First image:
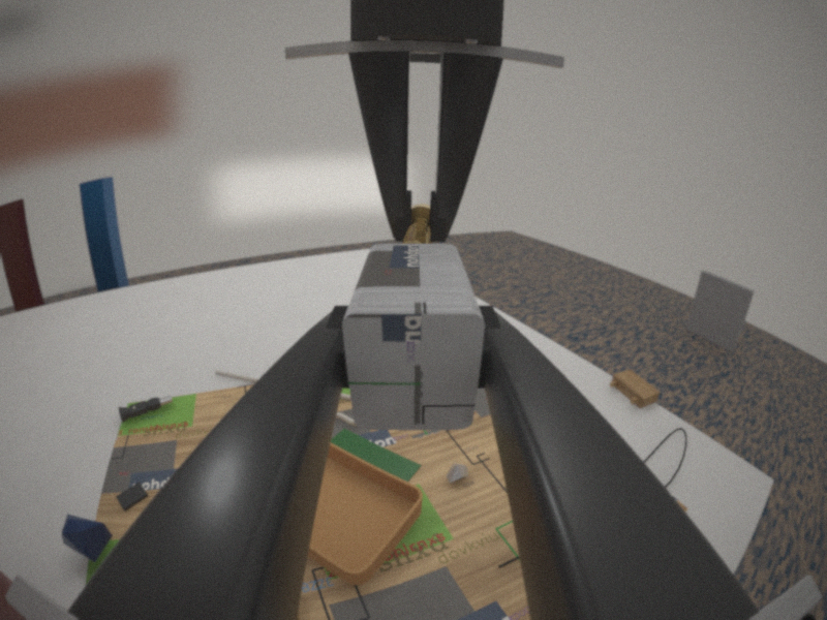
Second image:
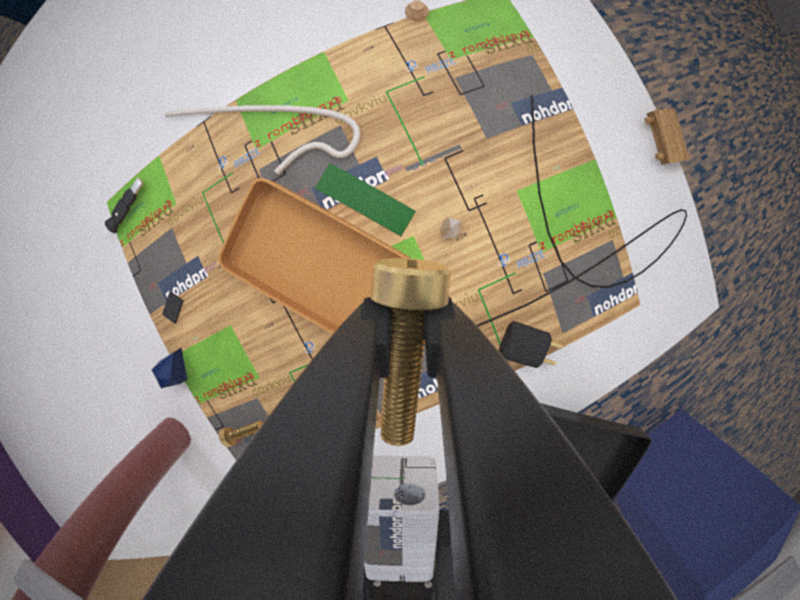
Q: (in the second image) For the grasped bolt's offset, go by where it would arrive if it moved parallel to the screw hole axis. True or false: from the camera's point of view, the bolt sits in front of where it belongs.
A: False
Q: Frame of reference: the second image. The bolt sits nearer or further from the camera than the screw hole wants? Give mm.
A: Further, 2.7 mm.
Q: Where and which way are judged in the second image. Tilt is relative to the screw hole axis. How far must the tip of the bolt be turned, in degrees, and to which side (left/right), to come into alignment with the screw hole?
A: 5 degrees, right
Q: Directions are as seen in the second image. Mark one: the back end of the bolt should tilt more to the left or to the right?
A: left
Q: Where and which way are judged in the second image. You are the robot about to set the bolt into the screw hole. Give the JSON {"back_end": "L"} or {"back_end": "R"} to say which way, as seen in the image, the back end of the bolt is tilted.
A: {"back_end": "R"}
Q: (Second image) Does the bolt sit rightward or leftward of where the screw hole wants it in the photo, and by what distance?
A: Leftward, 4.6 mm
